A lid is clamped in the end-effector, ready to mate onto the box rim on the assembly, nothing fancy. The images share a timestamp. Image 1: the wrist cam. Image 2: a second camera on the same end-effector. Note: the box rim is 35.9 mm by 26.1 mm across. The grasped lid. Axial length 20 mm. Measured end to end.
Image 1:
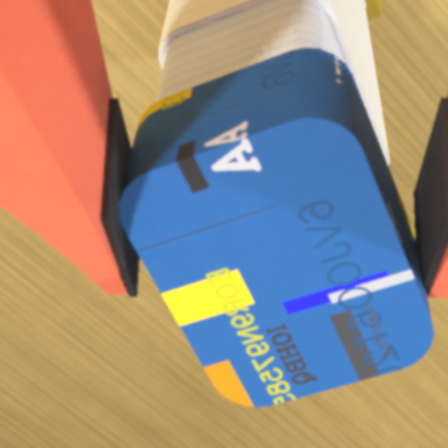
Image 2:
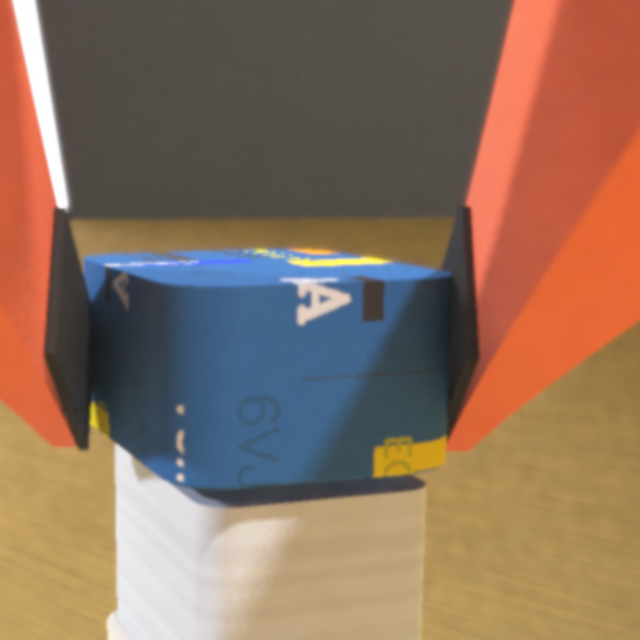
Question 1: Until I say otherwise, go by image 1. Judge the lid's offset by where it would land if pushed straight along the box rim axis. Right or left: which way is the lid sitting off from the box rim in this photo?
right
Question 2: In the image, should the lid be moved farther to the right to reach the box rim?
No
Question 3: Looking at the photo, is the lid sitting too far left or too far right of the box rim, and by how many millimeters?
Too far right, 0.8 mm
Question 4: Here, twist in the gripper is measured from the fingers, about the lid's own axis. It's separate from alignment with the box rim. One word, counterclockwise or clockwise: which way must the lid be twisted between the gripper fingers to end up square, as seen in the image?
clockwise
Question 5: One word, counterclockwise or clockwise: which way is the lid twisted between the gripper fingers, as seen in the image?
counterclockwise
